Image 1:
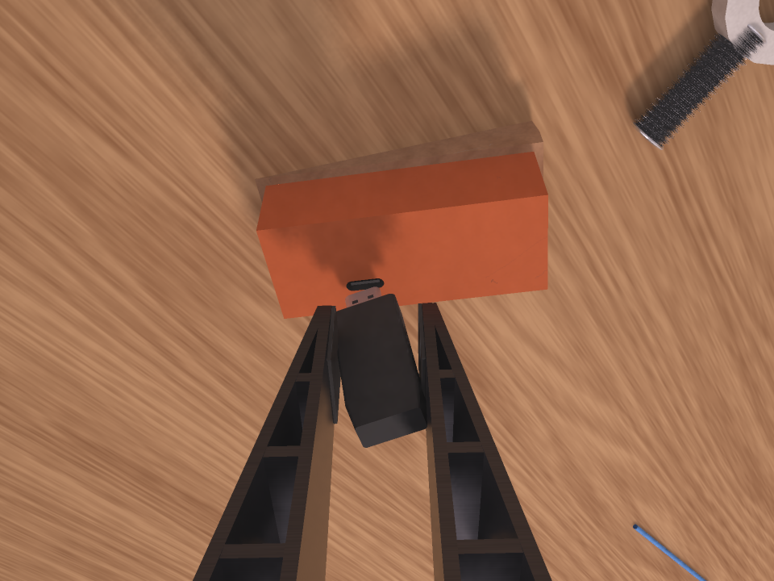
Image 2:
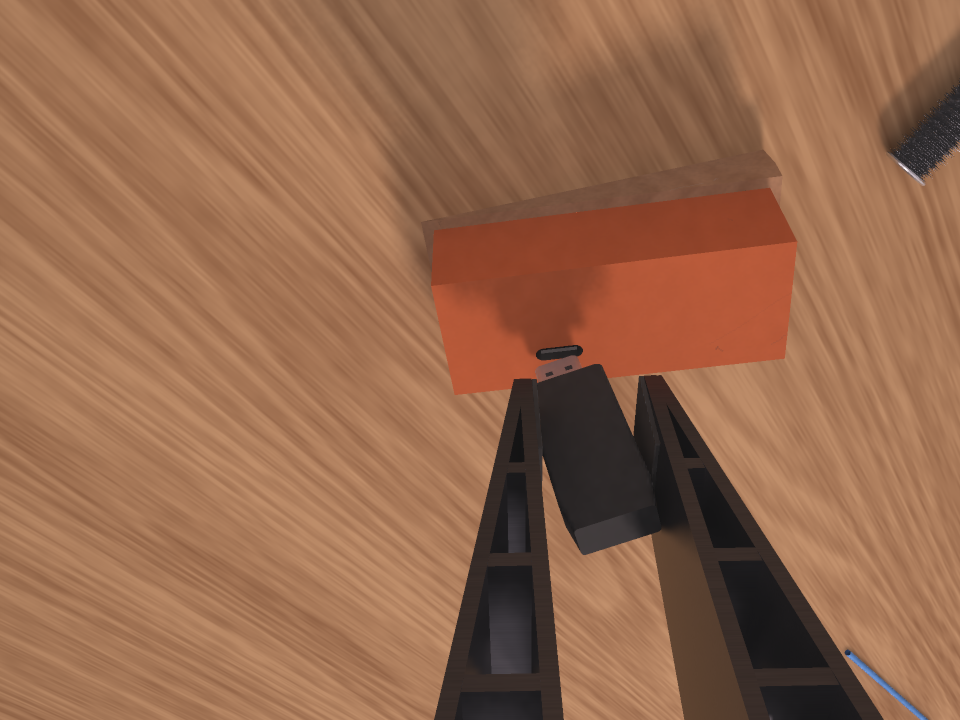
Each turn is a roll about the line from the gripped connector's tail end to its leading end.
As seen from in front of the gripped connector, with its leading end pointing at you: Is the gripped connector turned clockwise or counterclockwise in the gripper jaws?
clockwise
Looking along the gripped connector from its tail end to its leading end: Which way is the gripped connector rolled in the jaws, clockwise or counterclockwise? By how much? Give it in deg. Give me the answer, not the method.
counterclockwise, 15°
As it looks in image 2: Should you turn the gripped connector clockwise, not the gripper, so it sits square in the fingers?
yes
